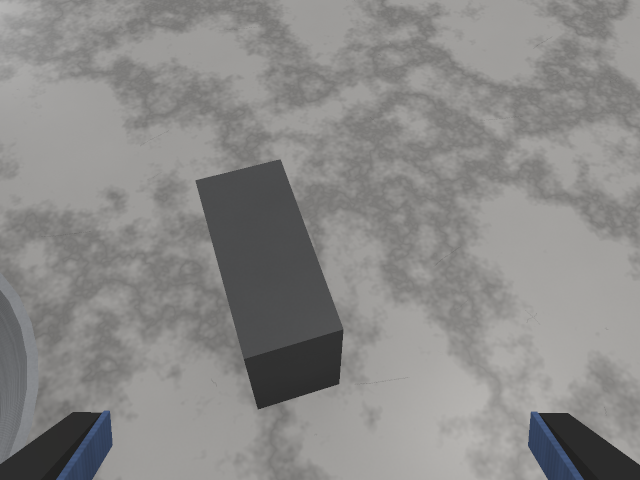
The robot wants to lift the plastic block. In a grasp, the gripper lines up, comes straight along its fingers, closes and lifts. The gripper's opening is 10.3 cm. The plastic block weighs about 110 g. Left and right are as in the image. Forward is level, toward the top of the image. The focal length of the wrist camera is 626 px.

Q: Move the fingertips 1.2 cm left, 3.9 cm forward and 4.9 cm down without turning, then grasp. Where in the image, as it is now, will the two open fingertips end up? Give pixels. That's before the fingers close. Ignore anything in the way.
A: (136, 352) and (434, 352)

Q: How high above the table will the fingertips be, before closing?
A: 3.0 cm

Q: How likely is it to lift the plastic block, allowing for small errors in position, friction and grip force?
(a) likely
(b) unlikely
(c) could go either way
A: a

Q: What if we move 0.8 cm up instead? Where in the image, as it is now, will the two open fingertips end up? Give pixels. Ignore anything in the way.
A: (101, 417) and (538, 418)

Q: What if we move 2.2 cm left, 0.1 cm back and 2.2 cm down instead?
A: (53, 454) and (428, 454)

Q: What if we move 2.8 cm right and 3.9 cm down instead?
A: (242, 463) and (586, 463)

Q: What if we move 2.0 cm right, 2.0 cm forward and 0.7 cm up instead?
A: (198, 339) and (602, 339)

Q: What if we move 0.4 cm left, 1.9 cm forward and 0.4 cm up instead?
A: (103, 349) and (502, 349)
